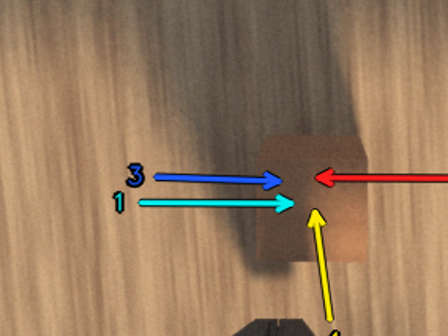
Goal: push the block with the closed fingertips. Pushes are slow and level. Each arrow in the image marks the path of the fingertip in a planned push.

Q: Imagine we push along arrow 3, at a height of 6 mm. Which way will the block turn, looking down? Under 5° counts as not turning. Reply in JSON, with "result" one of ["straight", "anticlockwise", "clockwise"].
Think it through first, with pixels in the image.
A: The push goes from (156, 176) to (278, 181).
In the image, it goes mostly right.
The center of mass is at (312, 192). Projected to the push's height, it's at (312, 184).
The push's line passes through the center of mass.
Pushing right, through the center of mass, slides it with almost no turn.
Answer: {"result": "straight"}
